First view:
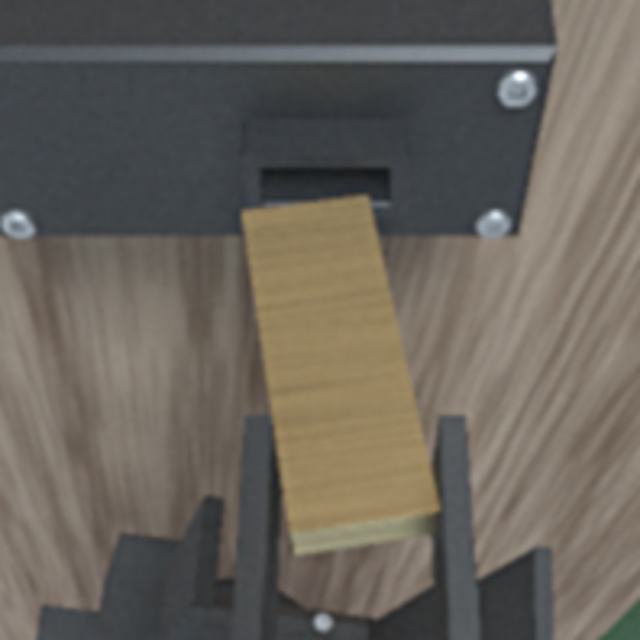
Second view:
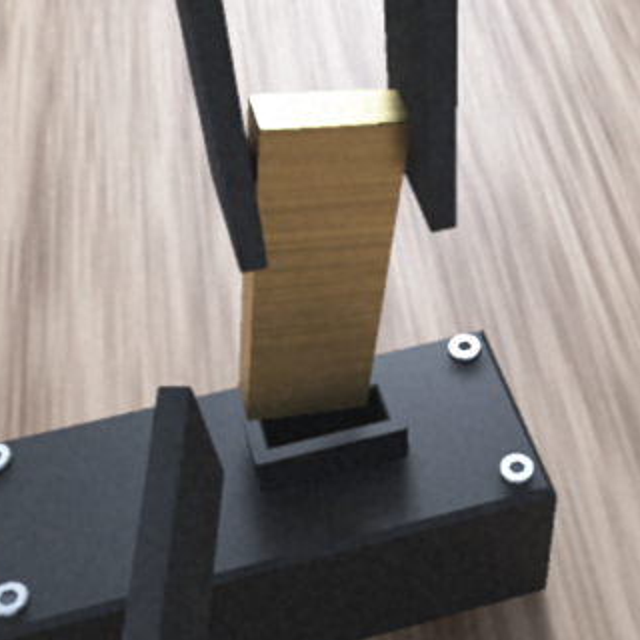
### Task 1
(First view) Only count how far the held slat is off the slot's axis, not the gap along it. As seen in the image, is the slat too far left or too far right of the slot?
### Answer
Too far left
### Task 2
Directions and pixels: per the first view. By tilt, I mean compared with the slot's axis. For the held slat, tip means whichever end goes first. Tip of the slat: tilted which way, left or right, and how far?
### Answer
9.5° to the left
